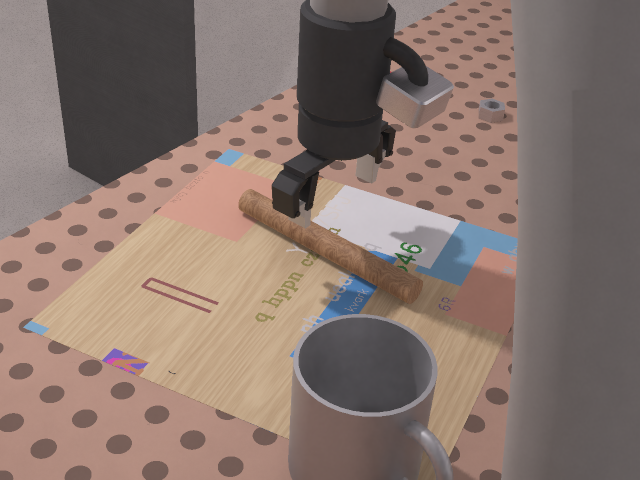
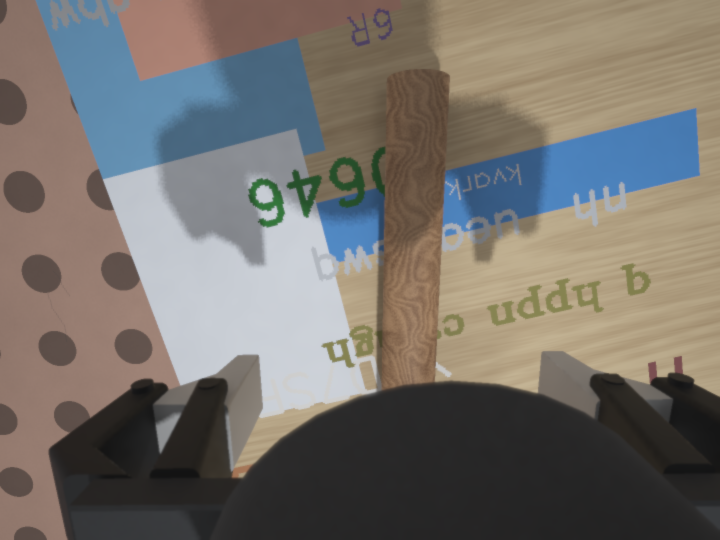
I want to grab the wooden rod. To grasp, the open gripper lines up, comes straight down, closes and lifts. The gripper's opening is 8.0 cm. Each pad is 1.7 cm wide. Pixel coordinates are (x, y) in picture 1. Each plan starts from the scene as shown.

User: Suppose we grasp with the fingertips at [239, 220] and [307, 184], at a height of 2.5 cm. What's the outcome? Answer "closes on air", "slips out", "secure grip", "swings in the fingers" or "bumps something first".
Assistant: closes on air

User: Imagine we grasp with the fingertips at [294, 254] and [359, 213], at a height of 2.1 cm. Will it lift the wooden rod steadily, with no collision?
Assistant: No.

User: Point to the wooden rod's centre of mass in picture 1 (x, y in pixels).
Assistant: [325, 243]

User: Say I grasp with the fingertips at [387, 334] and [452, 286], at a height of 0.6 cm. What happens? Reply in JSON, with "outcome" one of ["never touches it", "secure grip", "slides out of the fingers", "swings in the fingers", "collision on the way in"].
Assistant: {"outcome": "never touches it"}

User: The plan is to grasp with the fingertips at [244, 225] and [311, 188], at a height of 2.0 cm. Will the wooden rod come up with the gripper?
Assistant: No.

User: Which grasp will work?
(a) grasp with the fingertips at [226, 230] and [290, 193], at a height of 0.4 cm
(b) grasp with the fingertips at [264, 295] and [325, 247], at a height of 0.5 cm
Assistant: (a)
